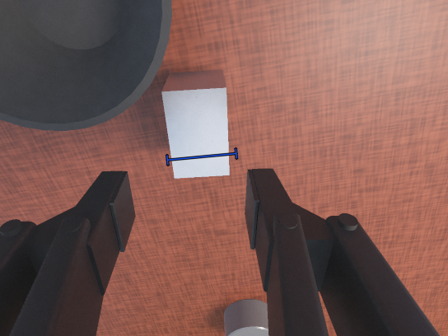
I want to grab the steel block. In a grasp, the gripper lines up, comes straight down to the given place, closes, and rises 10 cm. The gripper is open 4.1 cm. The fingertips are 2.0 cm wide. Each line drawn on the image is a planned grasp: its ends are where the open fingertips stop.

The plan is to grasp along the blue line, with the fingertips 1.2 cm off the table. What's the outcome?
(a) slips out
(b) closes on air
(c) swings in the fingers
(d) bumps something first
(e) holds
e
